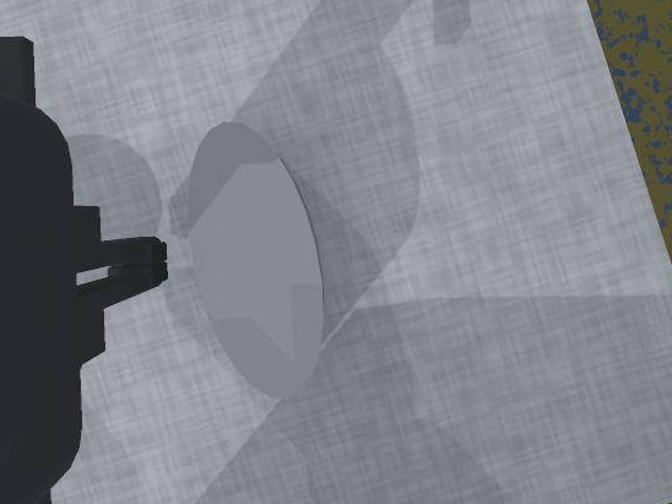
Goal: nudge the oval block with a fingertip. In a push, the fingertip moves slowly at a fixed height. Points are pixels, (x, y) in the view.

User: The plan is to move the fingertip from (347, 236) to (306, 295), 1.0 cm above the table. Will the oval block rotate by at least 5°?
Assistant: Yes.
